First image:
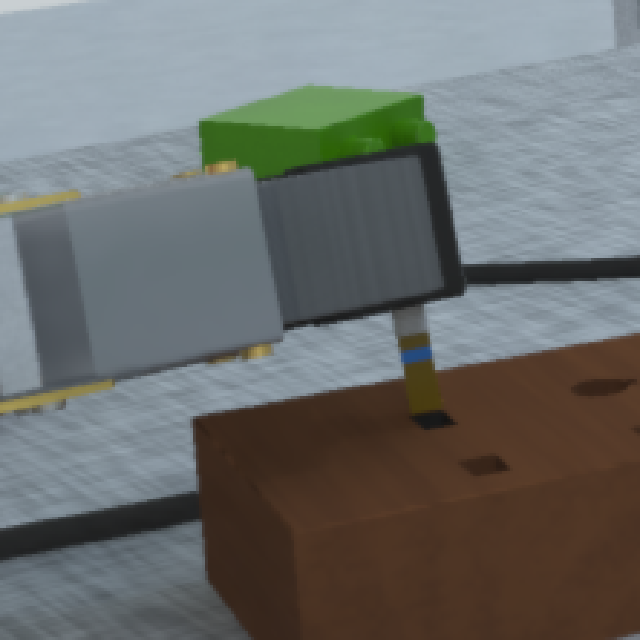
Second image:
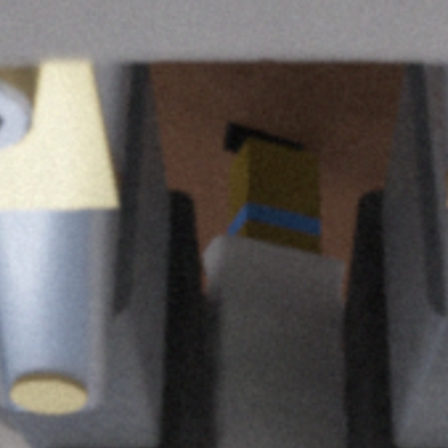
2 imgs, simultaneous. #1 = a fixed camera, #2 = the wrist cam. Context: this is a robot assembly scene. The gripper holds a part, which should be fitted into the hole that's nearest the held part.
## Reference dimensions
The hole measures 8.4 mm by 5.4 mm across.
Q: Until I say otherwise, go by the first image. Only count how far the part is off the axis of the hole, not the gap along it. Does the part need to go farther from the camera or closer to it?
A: Closer to the camera, by 1.4 mm.
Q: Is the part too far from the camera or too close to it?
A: Too far from the camera, by 1.4 mm.
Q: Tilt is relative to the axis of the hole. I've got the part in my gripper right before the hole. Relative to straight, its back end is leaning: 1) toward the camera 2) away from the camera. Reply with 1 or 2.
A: 2
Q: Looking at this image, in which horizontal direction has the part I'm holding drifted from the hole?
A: To the left.
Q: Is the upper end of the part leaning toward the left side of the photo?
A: Yes
